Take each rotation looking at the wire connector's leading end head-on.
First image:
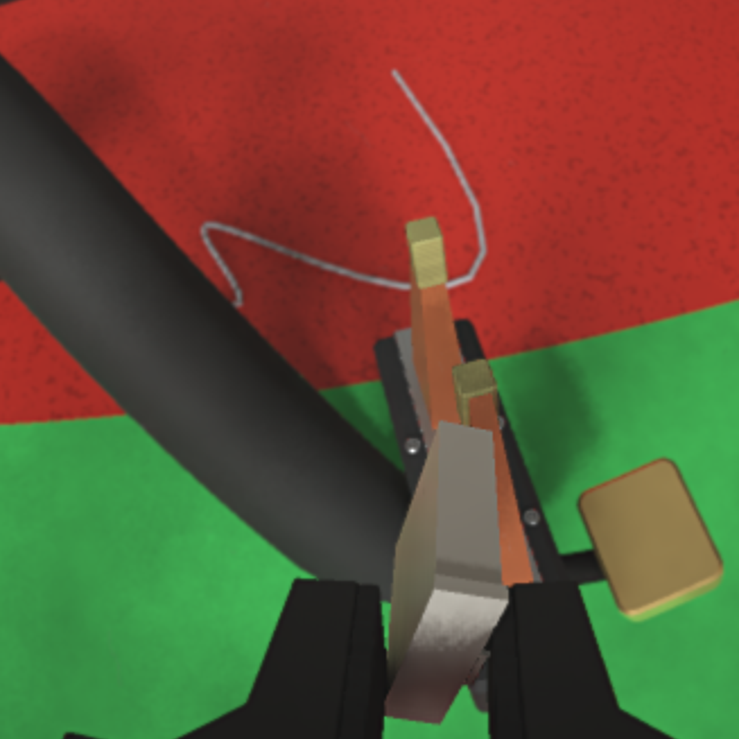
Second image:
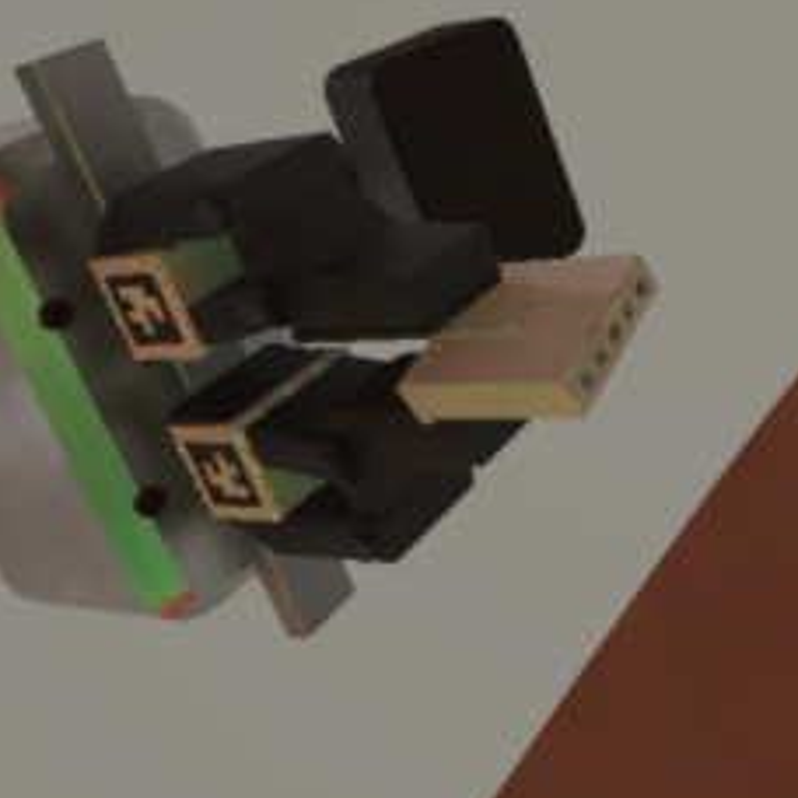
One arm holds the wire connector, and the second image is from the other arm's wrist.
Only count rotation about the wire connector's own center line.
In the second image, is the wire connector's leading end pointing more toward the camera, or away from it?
toward
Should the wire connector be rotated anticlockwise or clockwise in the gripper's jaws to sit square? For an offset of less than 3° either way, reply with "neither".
clockwise
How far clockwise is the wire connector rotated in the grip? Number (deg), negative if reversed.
-15.3
